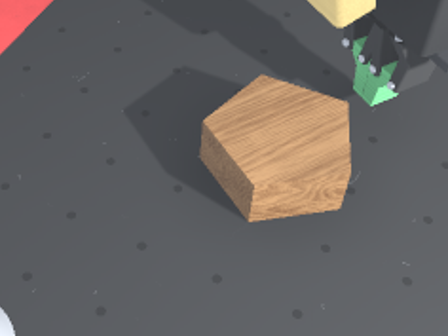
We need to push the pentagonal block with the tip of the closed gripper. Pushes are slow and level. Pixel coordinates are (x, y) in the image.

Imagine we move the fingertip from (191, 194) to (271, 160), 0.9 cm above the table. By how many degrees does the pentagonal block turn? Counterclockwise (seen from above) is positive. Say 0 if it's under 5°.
0

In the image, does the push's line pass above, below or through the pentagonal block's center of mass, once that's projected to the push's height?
Through it

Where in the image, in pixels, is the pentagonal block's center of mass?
(279, 148)
